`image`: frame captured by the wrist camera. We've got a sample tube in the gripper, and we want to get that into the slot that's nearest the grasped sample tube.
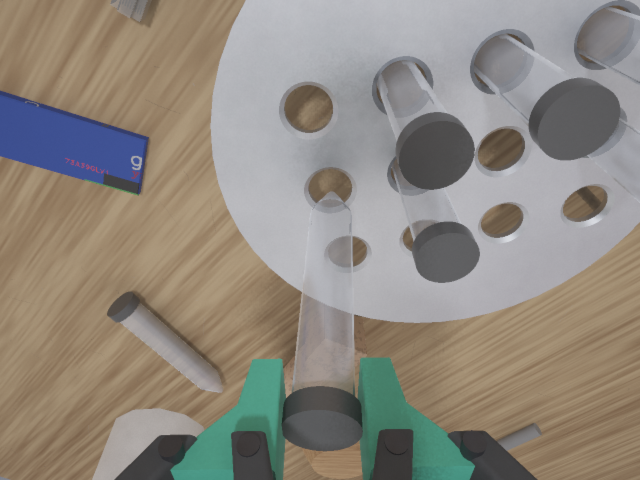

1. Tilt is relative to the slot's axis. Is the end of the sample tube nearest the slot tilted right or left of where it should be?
right
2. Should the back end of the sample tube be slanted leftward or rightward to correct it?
It should be slanted rightward.
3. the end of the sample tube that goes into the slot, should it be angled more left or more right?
left
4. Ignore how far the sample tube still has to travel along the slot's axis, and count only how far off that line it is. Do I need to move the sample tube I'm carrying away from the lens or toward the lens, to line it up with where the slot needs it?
I need to move it toward the lens.
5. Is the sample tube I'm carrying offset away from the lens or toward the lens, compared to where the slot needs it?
It's offset away from the lens.
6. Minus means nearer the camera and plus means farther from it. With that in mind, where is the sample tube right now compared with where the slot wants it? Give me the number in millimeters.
+1 mm
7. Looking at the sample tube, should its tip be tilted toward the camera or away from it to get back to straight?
away
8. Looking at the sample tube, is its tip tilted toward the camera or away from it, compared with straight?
toward
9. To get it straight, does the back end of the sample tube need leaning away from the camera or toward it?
Toward the camera
